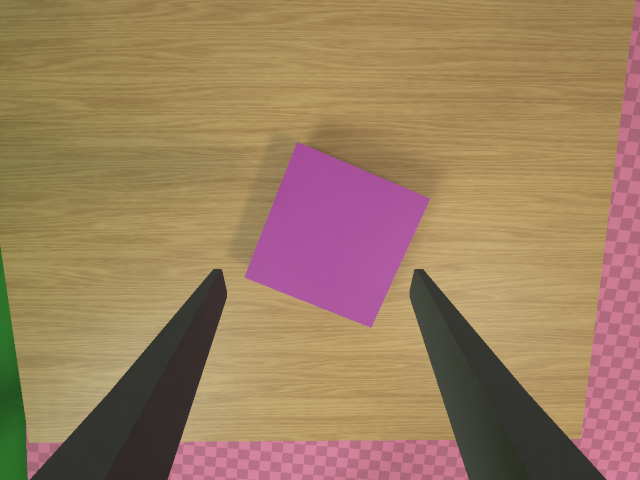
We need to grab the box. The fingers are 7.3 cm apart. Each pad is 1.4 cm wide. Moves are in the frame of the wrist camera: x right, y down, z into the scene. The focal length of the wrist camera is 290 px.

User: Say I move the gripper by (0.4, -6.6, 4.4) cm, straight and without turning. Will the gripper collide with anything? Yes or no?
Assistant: No

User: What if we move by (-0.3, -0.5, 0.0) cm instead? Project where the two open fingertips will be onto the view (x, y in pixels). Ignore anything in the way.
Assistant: (217, 267) and (404, 267)

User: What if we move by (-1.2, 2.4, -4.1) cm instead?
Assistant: (123, 400) and (415, 399)

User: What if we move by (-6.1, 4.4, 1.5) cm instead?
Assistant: (98, 377) and (264, 376)

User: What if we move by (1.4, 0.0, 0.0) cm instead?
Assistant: (261, 281) and (448, 281)
